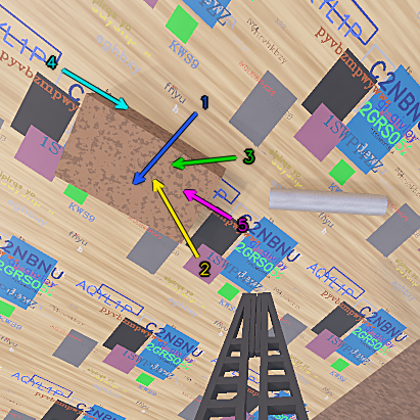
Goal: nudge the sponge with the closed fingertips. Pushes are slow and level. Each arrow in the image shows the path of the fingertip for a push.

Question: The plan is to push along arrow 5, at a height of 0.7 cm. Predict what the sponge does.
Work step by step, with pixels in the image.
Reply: The push goes from (230, 218) to (185, 191).
In the image, it goes mostly left.
The center of mass is at (145, 171).
The push's line passes through the center of mass.
Pushing left, through the center of mass, slides it with almost no turn.
Answer: It slides along with almost no turn.
